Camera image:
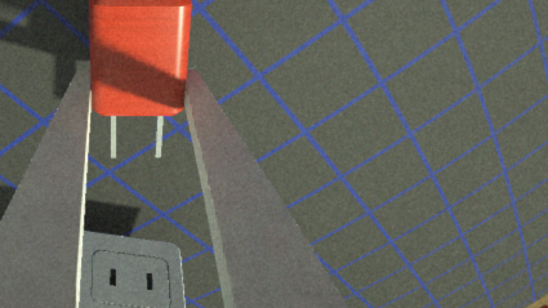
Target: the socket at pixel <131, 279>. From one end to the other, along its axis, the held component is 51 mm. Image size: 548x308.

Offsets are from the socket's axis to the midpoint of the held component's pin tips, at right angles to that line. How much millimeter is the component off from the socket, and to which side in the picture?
14 mm to the left
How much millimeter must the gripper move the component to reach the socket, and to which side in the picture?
14 mm to the right
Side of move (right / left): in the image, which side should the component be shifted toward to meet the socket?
Right
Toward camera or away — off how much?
10 mm away from the camera.
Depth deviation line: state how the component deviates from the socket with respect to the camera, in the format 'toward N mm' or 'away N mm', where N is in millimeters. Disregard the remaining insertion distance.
away 10 mm
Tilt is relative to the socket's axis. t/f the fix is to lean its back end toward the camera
true
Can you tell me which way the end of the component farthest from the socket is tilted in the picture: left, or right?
Left
